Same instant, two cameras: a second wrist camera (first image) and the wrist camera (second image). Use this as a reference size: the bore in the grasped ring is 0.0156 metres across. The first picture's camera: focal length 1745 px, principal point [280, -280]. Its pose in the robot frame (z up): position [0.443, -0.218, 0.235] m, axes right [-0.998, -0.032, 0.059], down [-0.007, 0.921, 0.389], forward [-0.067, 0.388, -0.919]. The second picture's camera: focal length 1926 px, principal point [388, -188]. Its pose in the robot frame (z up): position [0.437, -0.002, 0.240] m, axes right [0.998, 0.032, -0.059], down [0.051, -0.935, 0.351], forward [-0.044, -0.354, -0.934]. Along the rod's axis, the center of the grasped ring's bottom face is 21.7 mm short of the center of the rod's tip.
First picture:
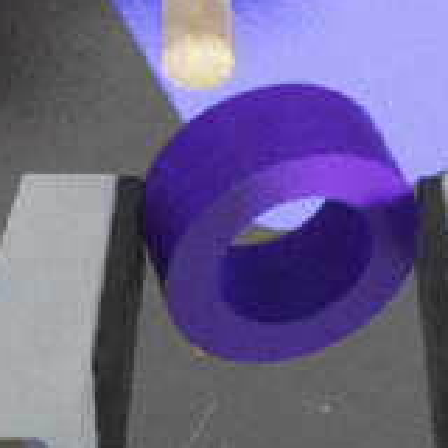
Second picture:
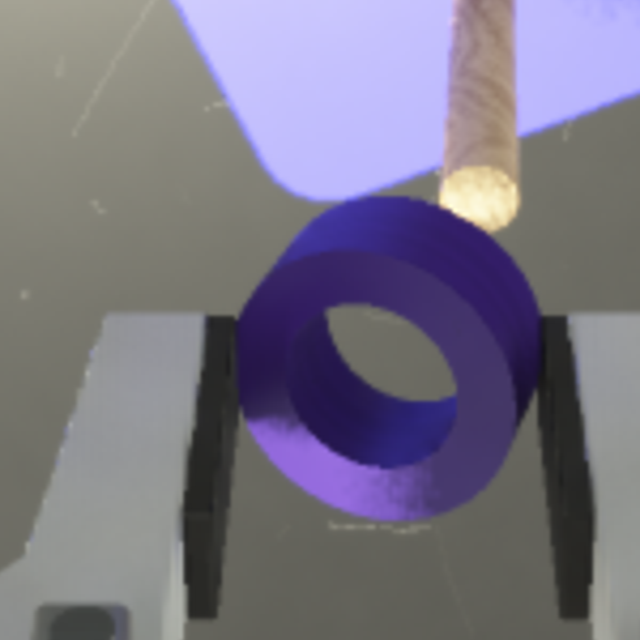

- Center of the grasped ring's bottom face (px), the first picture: [262, 184]
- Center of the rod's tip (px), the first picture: [197, 61]
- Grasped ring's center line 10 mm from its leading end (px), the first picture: [293, 255]
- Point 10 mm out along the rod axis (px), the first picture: [199, 115]
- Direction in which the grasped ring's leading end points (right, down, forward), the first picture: [-0.31, -0.45, 0.84]
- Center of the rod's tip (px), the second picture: [478, 199]
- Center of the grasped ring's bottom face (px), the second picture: [407, 324]
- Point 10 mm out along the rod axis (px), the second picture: [477, 255]
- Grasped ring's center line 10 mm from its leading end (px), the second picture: [373, 381]
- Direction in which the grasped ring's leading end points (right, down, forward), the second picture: [0.31, -0.25, 0.92]
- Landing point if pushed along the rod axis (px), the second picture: [418, 195]
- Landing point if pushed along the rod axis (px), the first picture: [252, 61]

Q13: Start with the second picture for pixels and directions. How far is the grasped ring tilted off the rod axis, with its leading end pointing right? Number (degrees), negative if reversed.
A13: +15

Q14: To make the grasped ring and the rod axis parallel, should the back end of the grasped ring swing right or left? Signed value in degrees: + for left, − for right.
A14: -15

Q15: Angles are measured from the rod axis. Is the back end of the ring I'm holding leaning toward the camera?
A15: Yes.

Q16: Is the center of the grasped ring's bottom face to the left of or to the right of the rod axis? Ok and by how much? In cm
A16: 0.6 cm left

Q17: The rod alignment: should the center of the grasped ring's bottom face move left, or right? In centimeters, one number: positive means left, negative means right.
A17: -0.6

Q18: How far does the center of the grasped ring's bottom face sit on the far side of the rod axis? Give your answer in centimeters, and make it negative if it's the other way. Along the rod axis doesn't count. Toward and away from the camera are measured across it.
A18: 0.0

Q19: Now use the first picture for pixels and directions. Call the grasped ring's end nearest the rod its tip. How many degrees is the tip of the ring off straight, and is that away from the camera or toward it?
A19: 6°, toward the camera

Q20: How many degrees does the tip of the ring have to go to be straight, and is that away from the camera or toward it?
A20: 6°, away from the camera

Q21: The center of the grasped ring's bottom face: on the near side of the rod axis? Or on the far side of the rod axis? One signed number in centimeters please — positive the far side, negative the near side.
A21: 0.0
